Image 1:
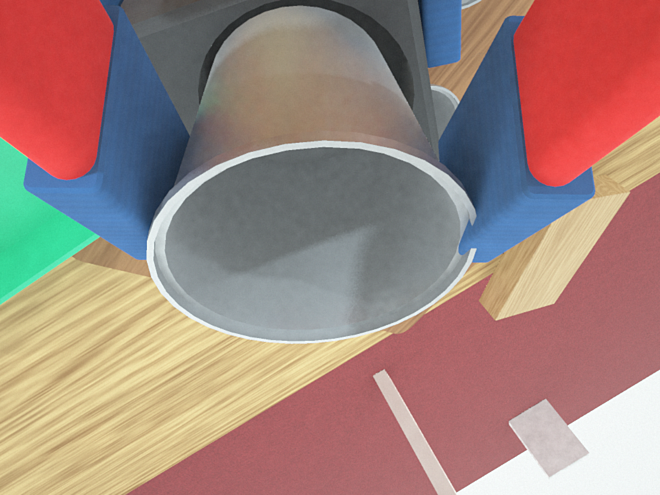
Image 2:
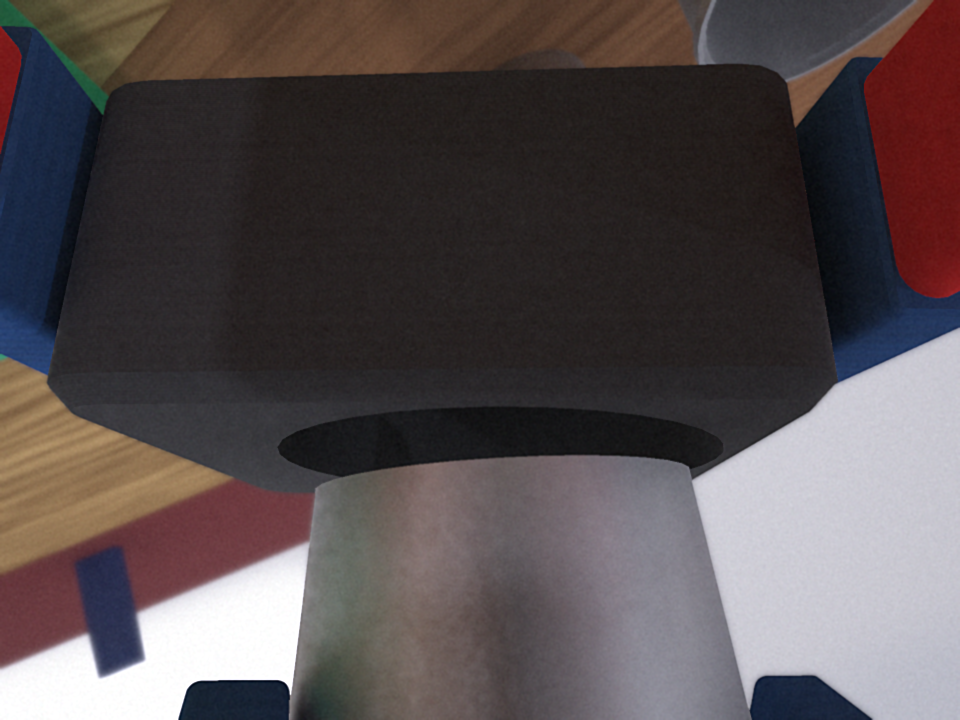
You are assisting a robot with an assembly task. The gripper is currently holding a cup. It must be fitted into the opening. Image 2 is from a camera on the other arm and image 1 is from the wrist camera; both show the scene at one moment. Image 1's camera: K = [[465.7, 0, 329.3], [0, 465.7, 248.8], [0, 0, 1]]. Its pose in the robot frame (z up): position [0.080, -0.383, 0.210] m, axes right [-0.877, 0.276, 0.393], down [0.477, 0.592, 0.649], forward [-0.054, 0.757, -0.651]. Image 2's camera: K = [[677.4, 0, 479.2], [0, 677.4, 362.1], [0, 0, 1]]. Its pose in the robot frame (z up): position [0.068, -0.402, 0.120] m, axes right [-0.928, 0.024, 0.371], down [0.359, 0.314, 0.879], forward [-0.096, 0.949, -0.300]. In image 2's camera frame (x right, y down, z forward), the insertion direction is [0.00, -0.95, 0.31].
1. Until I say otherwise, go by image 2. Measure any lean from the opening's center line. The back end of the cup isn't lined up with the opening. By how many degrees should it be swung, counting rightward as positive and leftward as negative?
-3.1°
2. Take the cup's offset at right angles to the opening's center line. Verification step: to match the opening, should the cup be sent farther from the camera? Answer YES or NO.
YES
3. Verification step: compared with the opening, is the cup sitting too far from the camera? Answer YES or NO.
NO
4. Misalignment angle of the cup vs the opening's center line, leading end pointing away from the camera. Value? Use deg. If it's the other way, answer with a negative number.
-1.6
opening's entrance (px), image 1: (307, 108)
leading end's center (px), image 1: (300, 96)
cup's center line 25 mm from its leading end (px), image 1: (307, 166)
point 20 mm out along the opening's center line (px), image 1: (308, 160)
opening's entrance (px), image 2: (499, 460)
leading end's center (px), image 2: (501, 485)
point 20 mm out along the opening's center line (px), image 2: (499, 627)
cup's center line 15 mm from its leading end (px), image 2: (509, 621)
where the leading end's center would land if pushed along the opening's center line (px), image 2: (501, 450)
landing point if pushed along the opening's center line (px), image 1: (300, 86)
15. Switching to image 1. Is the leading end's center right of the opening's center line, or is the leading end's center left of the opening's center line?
left
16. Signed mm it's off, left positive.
1.8 mm
